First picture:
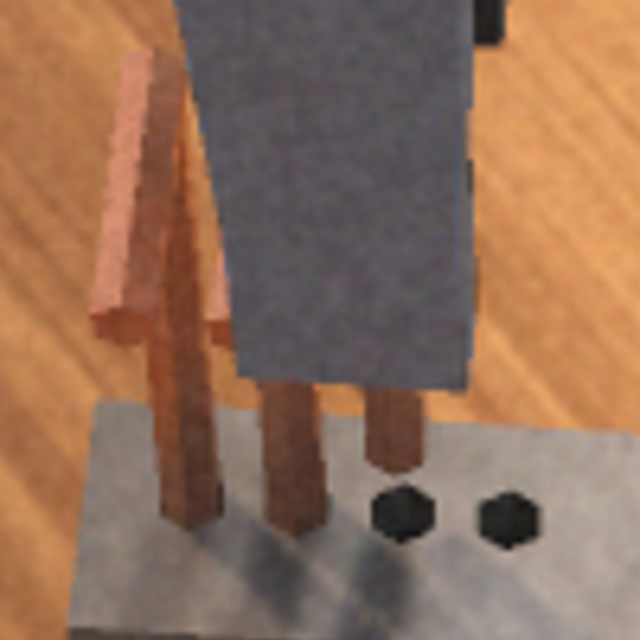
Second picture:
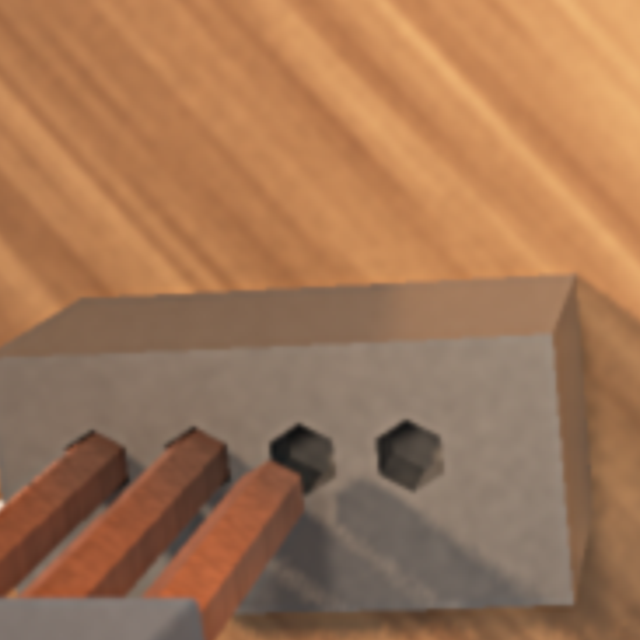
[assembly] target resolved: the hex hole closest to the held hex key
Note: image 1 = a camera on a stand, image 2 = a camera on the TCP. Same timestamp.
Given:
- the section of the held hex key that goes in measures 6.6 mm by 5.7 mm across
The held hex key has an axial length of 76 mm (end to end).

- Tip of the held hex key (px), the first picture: (396, 452)
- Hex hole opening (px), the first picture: (403, 513)
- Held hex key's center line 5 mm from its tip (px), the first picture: (395, 423)
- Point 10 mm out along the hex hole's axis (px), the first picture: (400, 456)
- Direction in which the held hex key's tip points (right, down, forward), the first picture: [0.00, 0.39, 0.92]
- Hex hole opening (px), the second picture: (302, 459)
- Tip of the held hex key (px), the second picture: (273, 492)
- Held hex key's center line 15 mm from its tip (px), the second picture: (233, 545)
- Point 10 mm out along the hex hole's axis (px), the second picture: (279, 490)
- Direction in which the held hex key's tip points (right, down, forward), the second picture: [0.02, -0.14, 0.99]
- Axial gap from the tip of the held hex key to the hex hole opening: 10.6 mm
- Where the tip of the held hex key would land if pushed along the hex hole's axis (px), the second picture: (298, 459)
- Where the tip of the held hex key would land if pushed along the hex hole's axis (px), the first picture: (399, 513)
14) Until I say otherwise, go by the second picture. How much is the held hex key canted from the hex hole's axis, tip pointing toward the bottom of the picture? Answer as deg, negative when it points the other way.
0.0
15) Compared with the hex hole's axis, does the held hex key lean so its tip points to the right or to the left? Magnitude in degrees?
0.0°
